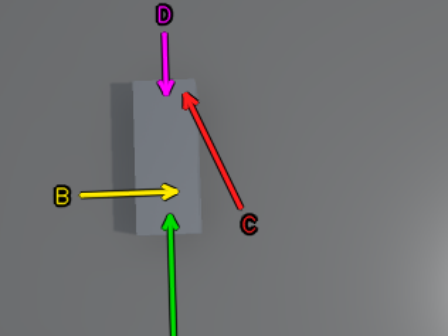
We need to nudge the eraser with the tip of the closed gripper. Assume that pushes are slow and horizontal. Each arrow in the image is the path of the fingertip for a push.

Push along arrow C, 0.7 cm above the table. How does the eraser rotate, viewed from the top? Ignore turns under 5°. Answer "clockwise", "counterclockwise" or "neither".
counterclockwise

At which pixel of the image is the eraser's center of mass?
(168, 158)

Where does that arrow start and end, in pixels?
From (240, 207) to (185, 94)
